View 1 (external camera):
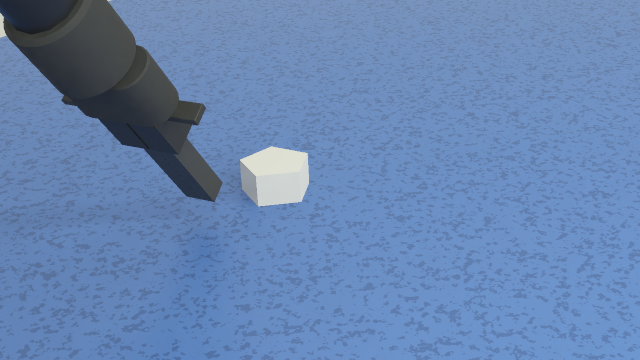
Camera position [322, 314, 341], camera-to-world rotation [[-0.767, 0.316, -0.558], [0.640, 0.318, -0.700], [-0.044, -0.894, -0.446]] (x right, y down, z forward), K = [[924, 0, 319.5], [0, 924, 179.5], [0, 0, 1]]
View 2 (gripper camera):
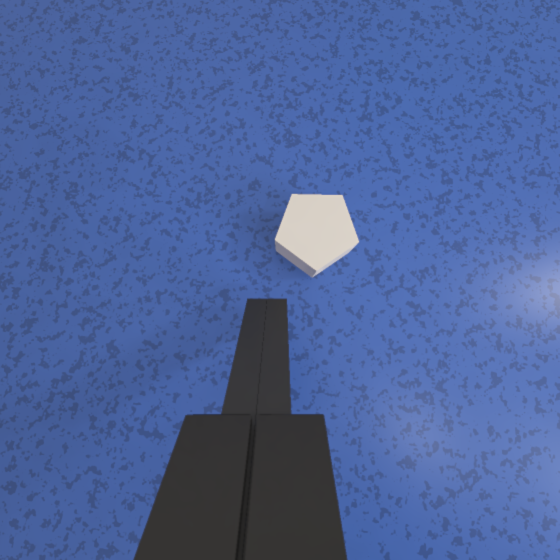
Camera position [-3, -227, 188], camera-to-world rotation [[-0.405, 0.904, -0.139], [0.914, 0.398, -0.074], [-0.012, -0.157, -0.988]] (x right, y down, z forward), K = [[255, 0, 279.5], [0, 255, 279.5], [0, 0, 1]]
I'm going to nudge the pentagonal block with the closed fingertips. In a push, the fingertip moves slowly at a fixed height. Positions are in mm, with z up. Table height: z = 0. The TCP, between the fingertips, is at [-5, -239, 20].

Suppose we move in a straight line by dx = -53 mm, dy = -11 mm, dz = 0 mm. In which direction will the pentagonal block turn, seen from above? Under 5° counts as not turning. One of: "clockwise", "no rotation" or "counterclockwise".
clockwise

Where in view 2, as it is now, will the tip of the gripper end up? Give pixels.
[285, 231]

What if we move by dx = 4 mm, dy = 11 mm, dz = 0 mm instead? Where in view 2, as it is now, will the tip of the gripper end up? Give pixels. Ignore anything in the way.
[280, 321]

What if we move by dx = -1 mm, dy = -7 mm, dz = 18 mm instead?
[255, 300]

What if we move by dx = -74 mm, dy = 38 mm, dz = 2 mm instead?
[363, 231]

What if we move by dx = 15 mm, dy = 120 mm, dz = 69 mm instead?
[553, 481]
